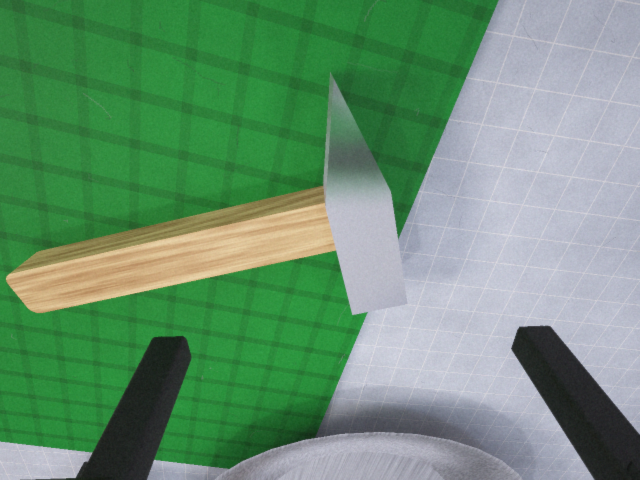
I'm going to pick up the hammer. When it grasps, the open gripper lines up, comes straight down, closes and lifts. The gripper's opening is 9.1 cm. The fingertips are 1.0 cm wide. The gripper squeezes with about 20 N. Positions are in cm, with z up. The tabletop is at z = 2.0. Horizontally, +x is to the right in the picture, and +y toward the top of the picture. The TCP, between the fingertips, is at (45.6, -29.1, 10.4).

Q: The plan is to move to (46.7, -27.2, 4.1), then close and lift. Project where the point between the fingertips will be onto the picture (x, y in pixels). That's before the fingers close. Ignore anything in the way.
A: (364, 191)

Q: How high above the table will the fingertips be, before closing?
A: 2.1 cm

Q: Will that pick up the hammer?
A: Yes

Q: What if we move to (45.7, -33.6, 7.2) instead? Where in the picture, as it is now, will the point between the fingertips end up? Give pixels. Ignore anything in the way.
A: (341, 361)

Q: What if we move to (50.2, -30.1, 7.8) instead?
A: (467, 306)

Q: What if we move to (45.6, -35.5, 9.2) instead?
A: (341, 433)
